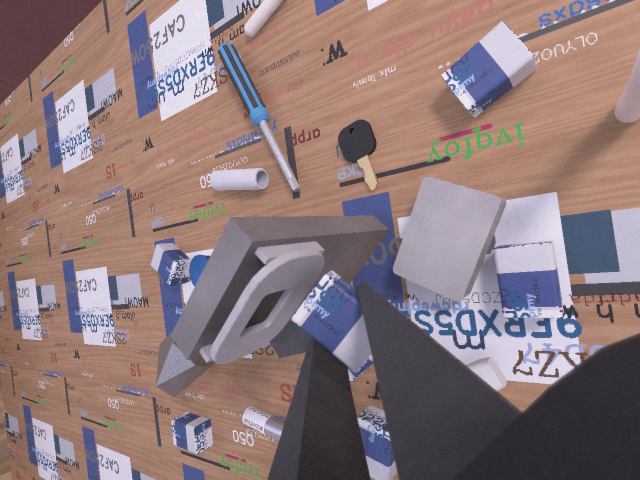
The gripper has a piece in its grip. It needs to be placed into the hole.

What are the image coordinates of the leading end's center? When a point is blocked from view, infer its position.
(312, 293)
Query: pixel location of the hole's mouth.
(267, 312)
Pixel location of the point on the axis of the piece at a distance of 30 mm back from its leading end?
(364, 336)
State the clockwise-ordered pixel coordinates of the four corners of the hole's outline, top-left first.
(264, 295), (295, 286), (269, 326), (237, 338)
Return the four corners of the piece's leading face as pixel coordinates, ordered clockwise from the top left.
(324, 273), (332, 269), (300, 311), (289, 320)
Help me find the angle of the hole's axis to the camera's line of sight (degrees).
68.6 degrees
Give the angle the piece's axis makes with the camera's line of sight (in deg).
85.0 degrees
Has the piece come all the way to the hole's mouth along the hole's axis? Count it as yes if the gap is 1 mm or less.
No
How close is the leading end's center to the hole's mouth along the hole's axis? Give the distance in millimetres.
7.0 mm
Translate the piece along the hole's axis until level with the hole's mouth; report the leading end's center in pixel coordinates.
(302, 283)
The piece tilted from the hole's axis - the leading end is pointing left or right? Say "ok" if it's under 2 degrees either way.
Left
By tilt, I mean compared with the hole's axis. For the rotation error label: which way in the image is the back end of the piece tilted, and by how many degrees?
Right, 8.8°
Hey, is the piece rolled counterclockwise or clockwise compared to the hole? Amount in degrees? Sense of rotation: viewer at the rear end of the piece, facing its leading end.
Clockwise, 16.4 degrees
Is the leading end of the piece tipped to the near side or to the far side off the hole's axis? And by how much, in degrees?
Near side, 13.3 degrees
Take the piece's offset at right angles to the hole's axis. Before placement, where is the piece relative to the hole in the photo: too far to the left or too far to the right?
It's too far to the right.
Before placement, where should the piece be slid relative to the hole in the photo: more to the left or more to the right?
It should be slid more to the left.
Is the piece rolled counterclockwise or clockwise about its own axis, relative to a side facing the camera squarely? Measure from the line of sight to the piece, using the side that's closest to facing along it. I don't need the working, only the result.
Counterclockwise
